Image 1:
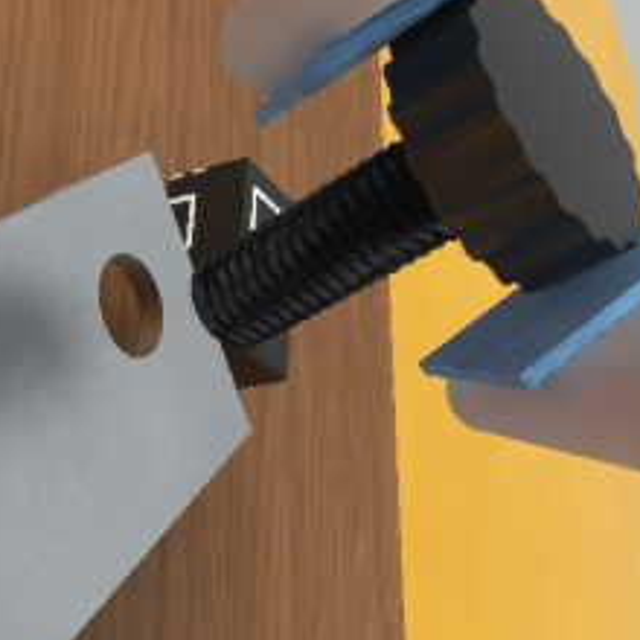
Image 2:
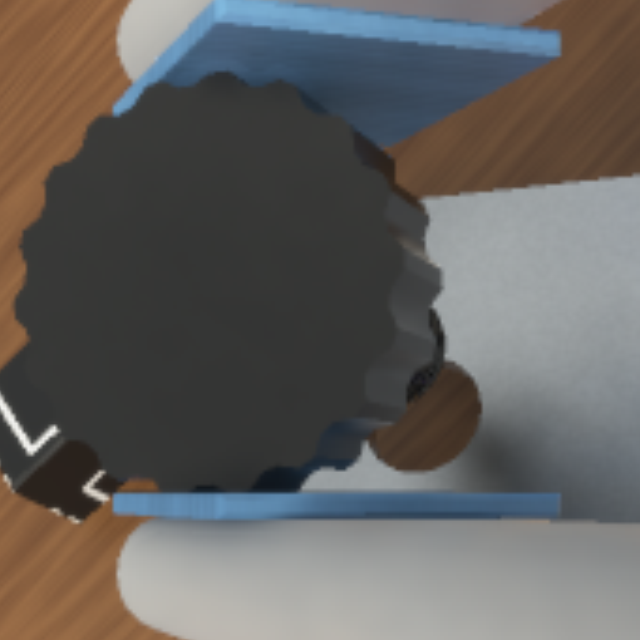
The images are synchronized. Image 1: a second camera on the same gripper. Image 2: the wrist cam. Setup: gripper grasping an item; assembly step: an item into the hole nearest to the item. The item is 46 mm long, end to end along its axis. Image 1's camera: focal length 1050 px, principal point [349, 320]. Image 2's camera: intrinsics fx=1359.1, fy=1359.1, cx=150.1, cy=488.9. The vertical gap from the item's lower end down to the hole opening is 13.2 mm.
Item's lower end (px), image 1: [226, 305]
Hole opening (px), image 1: [132, 305]
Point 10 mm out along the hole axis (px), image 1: [202, 290]
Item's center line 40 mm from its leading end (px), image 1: [509, 140]
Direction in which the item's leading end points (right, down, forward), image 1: [-0.74, 0.39, 0.55]
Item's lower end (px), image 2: [388, 348]
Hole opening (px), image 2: [420, 414]
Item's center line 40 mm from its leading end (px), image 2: [231, 296]
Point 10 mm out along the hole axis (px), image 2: [385, 380]
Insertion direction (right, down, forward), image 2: [0.51, 0.29, 0.81]
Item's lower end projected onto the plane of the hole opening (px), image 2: [434, 395]
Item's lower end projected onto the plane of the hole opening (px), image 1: [133, 324]
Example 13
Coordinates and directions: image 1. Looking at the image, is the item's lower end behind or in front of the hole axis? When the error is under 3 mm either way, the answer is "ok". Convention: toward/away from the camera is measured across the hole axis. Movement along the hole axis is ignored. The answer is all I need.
ok
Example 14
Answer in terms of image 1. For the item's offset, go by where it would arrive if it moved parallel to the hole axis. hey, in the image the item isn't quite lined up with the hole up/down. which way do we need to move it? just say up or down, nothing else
up
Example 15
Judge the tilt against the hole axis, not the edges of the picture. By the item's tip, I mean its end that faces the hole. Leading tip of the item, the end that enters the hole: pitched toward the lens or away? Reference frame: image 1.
Away
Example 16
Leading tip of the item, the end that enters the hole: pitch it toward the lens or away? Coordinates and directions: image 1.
Toward the lens
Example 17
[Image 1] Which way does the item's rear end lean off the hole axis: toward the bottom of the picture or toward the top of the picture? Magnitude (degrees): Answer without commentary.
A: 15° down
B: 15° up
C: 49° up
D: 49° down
B
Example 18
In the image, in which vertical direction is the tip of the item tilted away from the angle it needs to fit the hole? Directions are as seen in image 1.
Down
